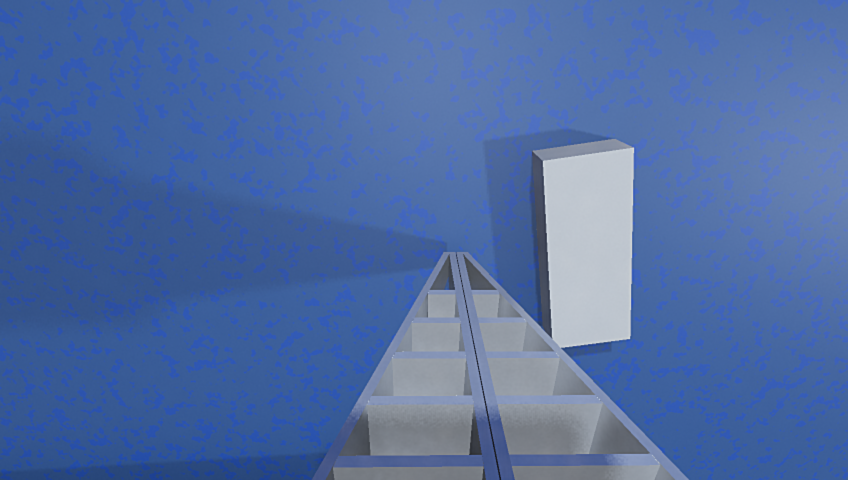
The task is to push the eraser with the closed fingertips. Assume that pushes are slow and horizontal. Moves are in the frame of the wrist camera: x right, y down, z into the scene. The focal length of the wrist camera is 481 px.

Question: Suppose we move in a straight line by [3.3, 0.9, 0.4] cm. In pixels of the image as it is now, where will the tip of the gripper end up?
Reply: [580, 296]

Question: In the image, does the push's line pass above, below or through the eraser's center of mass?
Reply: Below it

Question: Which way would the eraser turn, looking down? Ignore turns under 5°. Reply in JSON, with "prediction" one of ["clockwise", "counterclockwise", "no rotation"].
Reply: {"prediction": "counterclockwise"}
